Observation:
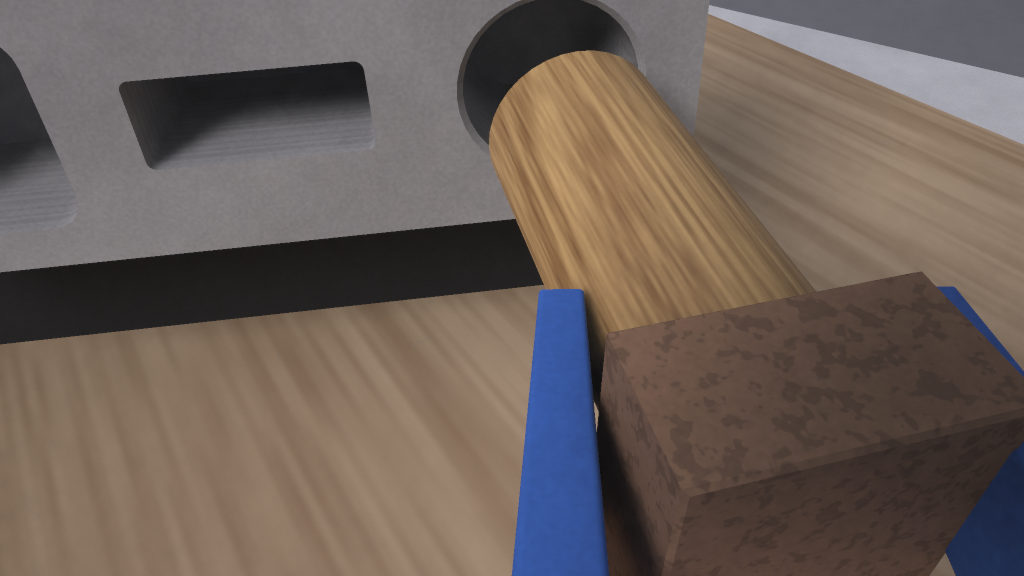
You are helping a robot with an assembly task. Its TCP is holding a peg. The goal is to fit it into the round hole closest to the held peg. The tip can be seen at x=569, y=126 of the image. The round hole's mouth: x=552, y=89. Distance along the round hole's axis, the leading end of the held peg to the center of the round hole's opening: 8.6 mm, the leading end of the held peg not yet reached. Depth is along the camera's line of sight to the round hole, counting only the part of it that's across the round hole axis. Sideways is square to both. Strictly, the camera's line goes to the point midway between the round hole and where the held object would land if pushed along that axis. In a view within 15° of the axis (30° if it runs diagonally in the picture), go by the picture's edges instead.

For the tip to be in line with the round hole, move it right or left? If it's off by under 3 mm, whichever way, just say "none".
none
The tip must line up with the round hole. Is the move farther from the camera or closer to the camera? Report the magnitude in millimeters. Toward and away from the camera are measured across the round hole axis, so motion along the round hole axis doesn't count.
closer, 3.1 mm
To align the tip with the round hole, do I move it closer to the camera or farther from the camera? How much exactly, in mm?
closer, 3.1 mm
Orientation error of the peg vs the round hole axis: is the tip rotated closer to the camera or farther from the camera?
closer
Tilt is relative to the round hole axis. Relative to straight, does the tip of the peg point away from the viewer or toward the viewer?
toward
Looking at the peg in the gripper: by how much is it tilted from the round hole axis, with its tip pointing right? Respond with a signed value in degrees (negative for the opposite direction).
-6
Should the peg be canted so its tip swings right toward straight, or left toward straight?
Right
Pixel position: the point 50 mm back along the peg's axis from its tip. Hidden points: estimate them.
x=697, y=340
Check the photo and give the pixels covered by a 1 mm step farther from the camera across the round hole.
5.4
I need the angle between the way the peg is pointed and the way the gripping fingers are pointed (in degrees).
16°
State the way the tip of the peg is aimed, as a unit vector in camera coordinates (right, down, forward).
[-0.25, -0.65, 0.71]
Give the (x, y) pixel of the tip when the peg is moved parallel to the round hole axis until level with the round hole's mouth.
x=561, y=103
